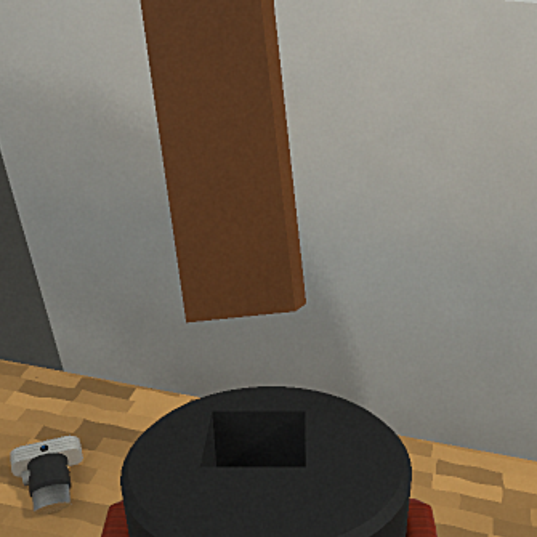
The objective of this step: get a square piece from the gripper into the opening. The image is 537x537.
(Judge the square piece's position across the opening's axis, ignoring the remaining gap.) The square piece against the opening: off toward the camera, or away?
toward the camera

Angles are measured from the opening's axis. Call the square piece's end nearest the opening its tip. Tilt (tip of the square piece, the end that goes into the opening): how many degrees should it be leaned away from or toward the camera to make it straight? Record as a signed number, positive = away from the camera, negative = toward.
19°

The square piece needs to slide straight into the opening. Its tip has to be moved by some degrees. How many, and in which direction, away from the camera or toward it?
19 degrees, away from the camera.

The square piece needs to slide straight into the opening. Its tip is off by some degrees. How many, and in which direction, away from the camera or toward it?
19 degrees, toward the camera.

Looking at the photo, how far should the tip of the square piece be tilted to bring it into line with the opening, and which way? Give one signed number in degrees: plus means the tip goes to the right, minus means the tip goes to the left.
-5°
